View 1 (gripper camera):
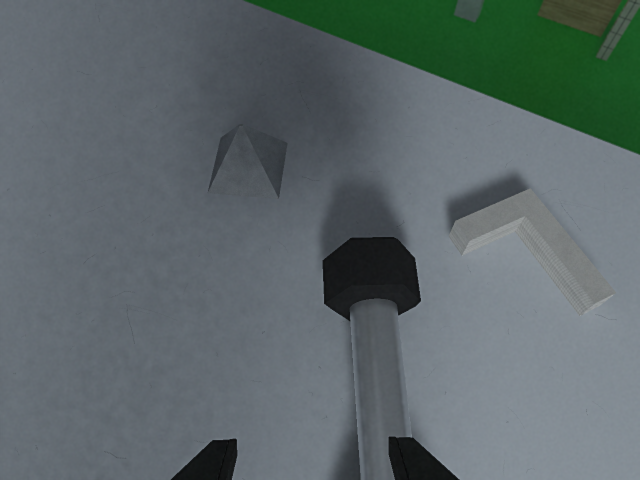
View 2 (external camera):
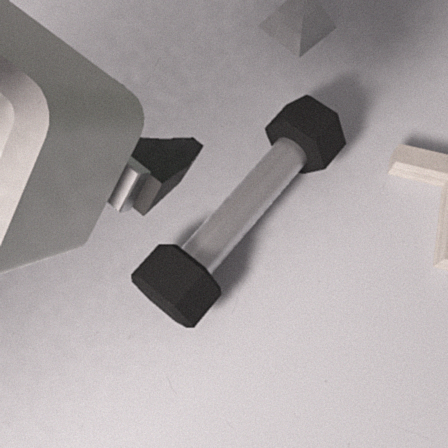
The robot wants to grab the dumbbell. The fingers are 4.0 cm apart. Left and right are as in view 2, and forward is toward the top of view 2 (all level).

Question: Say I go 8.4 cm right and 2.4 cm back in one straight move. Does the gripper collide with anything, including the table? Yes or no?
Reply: No
